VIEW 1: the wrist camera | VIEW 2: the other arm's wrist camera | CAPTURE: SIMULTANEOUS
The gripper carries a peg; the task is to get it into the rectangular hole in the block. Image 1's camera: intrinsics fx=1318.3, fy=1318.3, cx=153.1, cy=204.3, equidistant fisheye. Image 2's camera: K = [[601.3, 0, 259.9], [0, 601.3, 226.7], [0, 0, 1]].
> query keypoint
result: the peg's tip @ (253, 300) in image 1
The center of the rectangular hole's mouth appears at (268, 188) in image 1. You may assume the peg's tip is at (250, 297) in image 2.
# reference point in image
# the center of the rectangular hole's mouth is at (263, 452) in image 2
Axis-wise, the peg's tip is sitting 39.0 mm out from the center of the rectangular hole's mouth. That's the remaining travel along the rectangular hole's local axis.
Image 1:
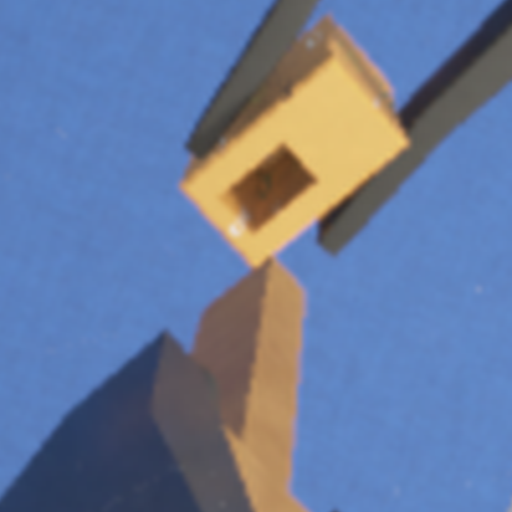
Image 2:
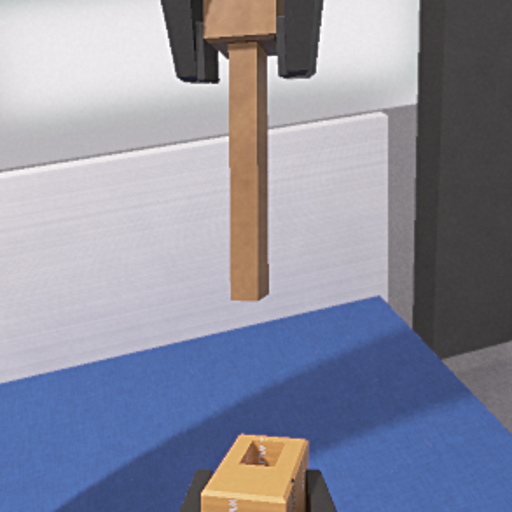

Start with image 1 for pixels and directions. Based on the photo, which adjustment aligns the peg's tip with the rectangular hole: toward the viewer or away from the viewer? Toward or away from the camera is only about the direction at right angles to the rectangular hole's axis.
Toward

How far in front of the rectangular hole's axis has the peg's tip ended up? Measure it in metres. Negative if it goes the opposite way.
-0.0058
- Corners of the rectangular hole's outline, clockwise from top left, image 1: (217, 196), (284, 140), (319, 180), (252, 235)
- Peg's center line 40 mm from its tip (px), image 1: (230, 425)
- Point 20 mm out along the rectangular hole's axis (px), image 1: (263, 222)
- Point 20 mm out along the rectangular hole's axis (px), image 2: (262, 375)
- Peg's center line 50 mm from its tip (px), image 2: (248, 103)
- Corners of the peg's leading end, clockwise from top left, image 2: (230, 300), (243, 293), (268, 294), (258, 301)
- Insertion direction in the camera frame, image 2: [0.01, 1.00, 0.05]
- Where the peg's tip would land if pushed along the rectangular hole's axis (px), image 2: (251, 444)
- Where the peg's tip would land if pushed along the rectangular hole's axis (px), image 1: (264, 221)

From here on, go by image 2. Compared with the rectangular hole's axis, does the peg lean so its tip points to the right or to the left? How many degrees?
0°

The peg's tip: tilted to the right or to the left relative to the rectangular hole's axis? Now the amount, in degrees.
0°
